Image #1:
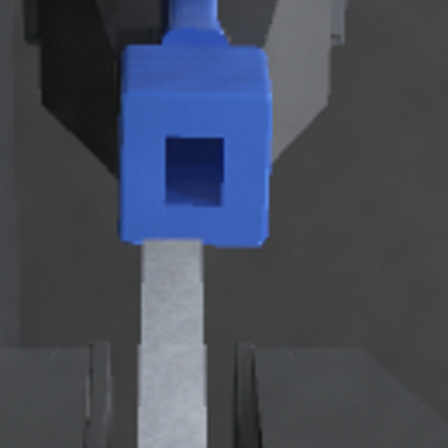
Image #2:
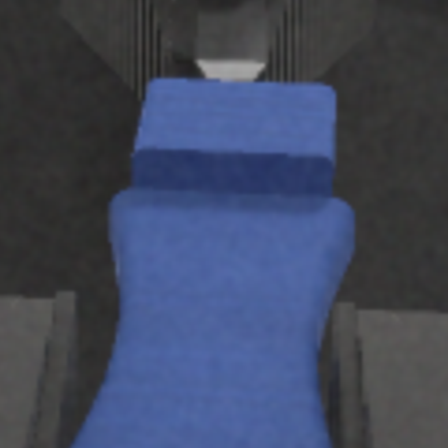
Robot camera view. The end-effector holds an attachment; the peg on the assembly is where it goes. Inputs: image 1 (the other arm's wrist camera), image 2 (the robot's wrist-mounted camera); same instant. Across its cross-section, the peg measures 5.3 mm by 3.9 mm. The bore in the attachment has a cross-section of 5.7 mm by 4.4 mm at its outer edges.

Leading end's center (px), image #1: (194, 171)
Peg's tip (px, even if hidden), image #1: (172, 264)
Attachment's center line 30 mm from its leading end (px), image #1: (189, 25)
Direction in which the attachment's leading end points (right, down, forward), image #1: [0.00, 0.35, -0.94]
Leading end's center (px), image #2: (240, 152)
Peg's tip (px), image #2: (230, 91)
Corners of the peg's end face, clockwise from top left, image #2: (208, 78), (253, 80), (251, 104), (207, 102)
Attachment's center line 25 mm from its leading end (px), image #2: (214, 378)
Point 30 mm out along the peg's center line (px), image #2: (225, 332)
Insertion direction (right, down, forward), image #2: [0.01, -0.39, 0.92]
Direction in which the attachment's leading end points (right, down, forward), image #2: [0.07, -0.39, 0.92]
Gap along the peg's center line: 11.7 mm
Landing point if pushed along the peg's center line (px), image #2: (241, 72)
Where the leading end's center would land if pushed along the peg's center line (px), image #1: (196, 254)
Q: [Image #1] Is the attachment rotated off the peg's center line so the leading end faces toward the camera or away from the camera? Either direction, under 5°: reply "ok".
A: ok
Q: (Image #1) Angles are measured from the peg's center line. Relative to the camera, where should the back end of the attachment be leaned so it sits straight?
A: Toward the camera
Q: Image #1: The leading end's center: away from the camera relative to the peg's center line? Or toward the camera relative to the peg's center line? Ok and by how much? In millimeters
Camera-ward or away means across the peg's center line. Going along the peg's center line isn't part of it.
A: Toward, 0.8 mm
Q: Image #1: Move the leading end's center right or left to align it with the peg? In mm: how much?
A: Left, 1.7 mm
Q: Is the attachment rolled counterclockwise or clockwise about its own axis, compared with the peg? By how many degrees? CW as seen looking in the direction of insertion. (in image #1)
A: Counterclockwise, 1°
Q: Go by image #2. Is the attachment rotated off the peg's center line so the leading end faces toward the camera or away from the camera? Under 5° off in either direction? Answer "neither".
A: neither
